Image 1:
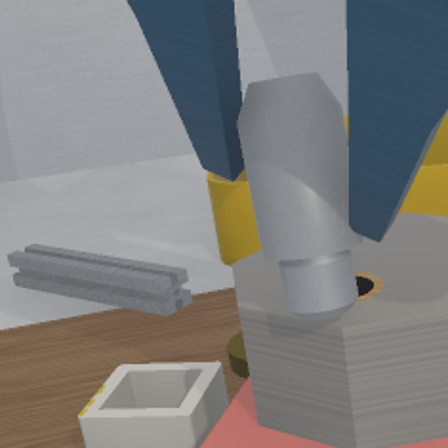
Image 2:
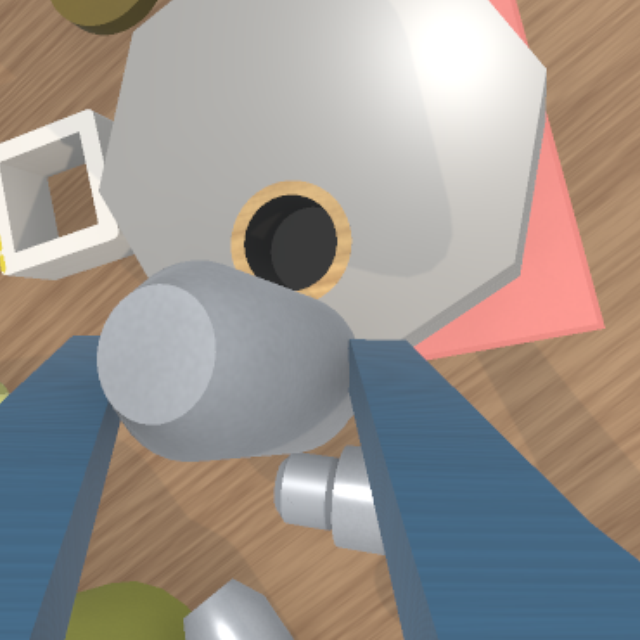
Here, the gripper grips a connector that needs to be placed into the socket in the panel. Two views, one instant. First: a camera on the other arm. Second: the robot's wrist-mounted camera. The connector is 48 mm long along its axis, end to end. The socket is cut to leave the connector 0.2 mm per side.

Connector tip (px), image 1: [324, 312]
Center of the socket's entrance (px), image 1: [340, 288]
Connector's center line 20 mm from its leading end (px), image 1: [308, 217]
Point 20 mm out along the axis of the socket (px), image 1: [330, 204]
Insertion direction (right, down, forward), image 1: [0.09, 0.90, 0.42]
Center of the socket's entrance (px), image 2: [289, 242]
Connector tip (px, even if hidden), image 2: [324, 377]
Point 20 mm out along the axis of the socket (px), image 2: [247, 227]
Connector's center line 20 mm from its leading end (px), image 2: [269, 369]
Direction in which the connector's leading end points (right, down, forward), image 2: [0.42, 0.25, 0.87]
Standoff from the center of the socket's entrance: 3.4 mm
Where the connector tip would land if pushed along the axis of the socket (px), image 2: [329, 375]
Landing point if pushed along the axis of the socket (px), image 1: [326, 327]

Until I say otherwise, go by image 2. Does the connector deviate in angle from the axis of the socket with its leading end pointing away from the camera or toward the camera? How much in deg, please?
Toward, 6 deg

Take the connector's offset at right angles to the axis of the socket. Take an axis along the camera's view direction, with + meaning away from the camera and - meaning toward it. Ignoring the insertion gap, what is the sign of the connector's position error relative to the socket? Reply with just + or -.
-

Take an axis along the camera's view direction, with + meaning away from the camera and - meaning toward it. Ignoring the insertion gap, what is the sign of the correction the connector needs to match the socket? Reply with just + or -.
+

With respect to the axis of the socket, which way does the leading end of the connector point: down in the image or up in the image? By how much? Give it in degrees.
Down, 5 deg

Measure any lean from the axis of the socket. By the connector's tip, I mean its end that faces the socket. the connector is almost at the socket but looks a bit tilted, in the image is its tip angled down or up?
its tip is angled down.

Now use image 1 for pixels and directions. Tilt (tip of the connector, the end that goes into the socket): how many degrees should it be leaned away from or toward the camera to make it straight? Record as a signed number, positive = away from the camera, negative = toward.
8°

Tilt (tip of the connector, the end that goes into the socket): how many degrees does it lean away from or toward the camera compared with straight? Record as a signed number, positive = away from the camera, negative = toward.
-8°
